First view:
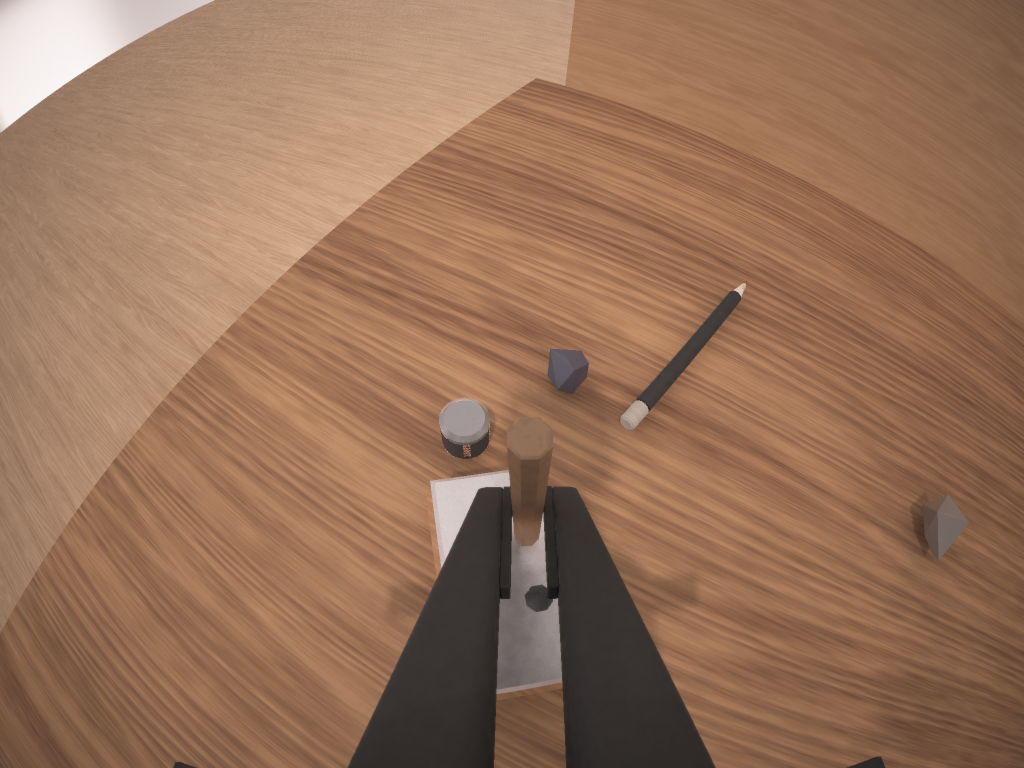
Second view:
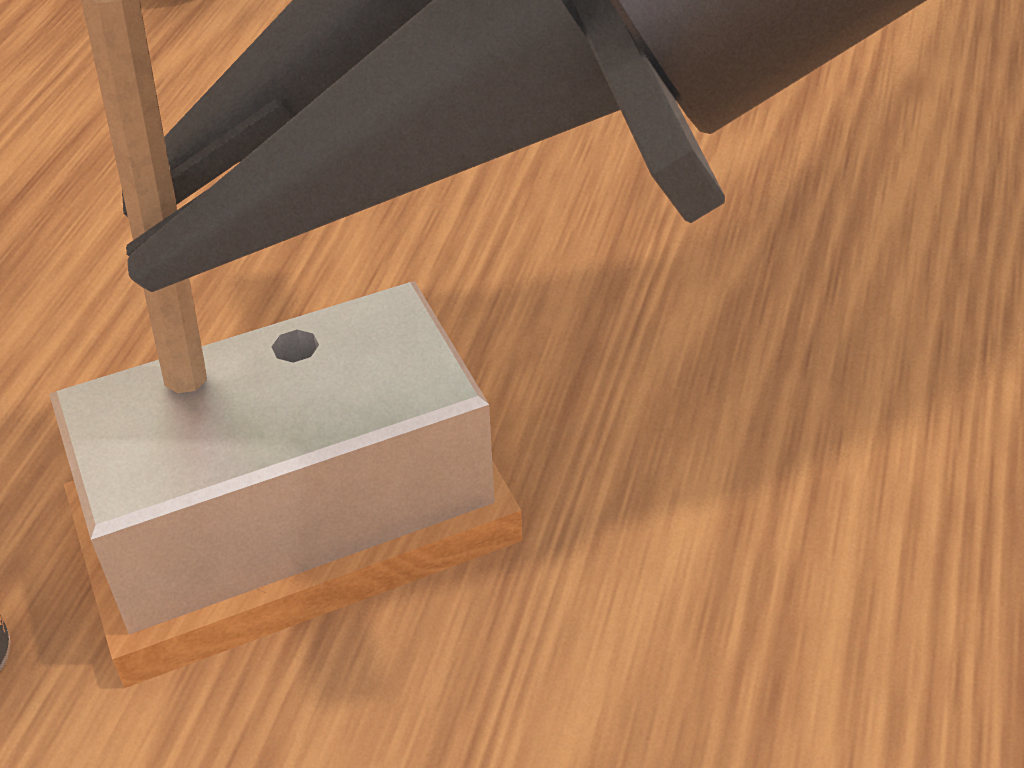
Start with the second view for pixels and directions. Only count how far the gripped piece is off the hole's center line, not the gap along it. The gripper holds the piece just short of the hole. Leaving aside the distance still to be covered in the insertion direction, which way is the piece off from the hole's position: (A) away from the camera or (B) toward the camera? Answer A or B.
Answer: B
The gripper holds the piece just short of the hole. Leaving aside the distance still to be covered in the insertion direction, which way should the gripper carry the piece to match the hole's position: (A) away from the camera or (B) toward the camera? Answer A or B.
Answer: A
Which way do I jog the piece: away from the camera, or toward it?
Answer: away
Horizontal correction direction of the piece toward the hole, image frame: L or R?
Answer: R
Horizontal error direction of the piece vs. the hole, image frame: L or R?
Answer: L
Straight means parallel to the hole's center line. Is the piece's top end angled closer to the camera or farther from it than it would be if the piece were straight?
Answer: It's angled closer to the camera.
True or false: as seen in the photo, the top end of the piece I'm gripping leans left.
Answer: False
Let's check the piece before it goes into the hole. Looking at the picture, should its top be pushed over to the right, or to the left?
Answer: Left
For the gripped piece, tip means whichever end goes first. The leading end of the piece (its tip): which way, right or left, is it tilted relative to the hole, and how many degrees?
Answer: Left, 3°
